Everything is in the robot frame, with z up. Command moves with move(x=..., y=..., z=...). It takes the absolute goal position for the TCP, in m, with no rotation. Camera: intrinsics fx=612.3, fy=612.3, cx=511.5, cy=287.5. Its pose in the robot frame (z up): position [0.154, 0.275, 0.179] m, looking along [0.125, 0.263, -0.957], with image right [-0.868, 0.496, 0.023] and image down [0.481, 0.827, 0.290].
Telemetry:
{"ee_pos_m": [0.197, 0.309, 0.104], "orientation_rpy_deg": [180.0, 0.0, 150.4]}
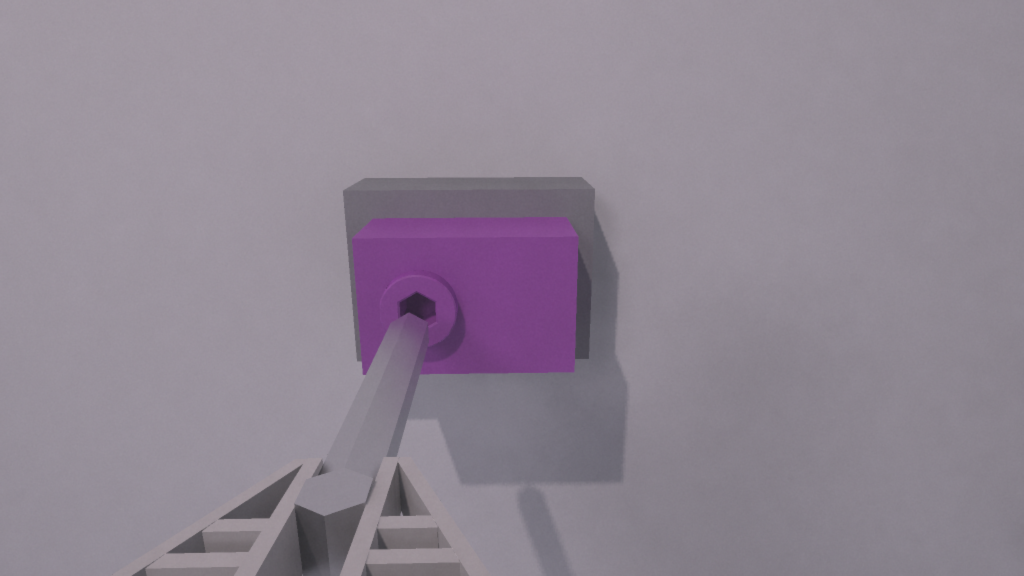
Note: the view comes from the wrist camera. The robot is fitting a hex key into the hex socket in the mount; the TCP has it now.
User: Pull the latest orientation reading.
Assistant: [180.0, 0.0, 150.4]
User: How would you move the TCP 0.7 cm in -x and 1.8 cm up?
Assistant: move(x=0.190, y=0.309, z=0.122)
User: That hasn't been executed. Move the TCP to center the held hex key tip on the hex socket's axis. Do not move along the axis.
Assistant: move(x=0.197, y=0.309, z=0.104)
